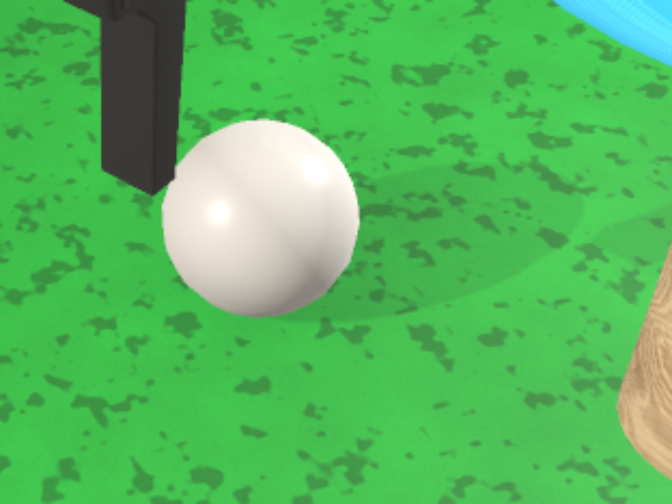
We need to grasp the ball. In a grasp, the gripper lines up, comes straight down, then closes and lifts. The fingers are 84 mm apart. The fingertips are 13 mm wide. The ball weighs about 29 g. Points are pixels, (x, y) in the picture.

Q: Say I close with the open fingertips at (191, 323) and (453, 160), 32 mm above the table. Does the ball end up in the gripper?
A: No
